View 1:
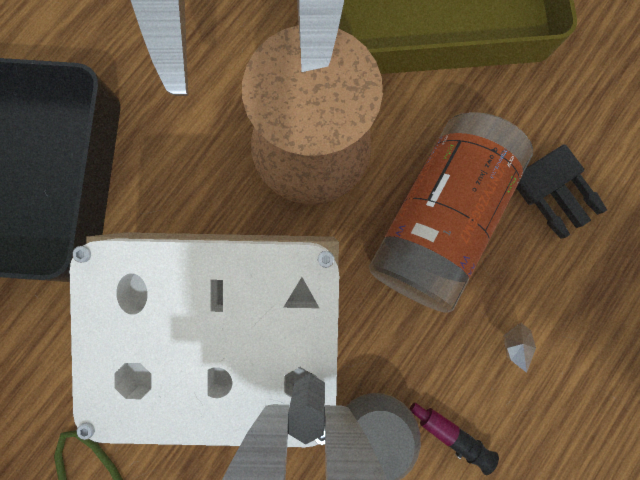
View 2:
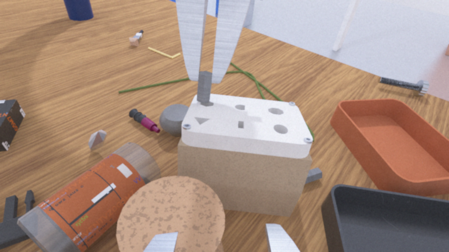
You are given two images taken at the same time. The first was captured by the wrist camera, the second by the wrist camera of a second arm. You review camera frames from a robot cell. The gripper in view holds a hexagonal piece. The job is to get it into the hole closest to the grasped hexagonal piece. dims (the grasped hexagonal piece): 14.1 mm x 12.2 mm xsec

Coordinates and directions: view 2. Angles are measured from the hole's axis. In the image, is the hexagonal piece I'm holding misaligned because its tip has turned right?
No
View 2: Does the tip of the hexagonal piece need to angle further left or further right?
Further right
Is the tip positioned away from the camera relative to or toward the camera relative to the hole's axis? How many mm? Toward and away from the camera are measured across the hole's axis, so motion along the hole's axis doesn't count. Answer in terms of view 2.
Away, 2 mm
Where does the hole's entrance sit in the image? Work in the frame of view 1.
[299, 384]
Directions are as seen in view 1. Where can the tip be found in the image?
[309, 390]
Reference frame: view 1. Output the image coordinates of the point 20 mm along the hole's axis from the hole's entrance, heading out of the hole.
[298, 408]
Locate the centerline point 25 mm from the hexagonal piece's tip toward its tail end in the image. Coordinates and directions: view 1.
[306, 420]
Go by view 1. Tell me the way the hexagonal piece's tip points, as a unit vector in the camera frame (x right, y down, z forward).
[0.05, -0.05, 1.00]
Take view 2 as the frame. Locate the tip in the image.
[203, 100]
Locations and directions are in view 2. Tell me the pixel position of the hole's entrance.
[207, 103]
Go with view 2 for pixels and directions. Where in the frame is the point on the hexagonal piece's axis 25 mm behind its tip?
[205, 76]
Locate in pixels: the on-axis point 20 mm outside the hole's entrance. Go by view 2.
[208, 84]
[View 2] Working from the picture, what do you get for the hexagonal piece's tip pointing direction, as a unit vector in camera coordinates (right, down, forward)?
[-0.13, 0.86, 0.50]
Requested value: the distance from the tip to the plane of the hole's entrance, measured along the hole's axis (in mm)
2 mm
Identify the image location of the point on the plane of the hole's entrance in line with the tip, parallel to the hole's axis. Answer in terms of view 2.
[203, 102]
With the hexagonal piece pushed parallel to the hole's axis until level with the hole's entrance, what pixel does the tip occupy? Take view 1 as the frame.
[309, 387]
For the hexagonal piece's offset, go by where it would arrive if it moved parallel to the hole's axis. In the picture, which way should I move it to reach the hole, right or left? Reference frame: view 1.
left
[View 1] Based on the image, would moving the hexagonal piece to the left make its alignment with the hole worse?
No
